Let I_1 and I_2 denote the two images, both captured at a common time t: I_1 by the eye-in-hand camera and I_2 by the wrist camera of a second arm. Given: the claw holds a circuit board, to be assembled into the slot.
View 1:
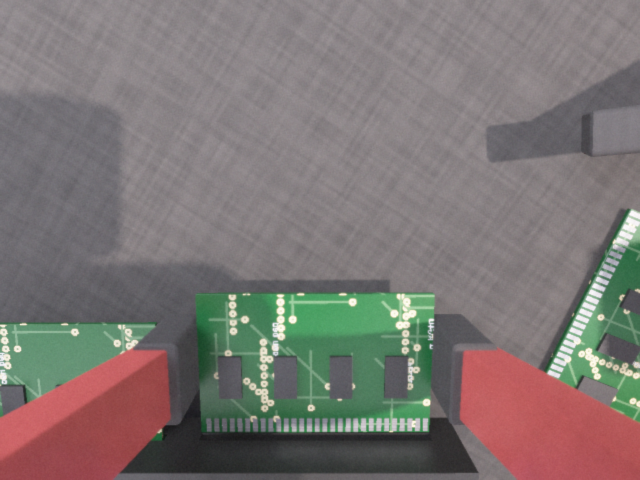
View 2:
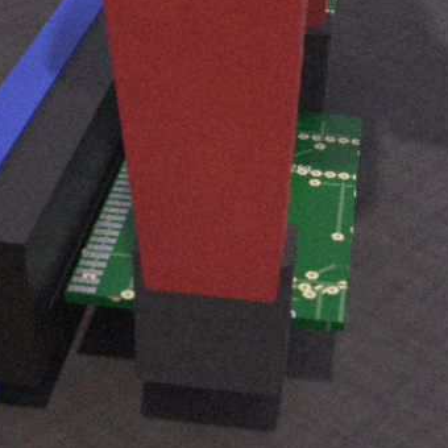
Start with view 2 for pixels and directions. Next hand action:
It's lined up and straight, so push it straight in.
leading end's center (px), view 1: (315, 430)
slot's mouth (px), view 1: (315, 436)
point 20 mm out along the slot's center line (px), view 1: (315, 364)
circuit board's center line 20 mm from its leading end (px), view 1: (315, 358)
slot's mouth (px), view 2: (102, 185)
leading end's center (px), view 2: (114, 184)
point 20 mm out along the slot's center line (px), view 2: (230, 198)
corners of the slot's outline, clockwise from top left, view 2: (142, 93), (142, 107), (49, 307), (48, 291)
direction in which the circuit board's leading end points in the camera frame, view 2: [-0.99, -0.11, 0.06]
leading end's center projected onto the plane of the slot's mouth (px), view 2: (102, 183)
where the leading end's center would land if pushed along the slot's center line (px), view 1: (315, 437)
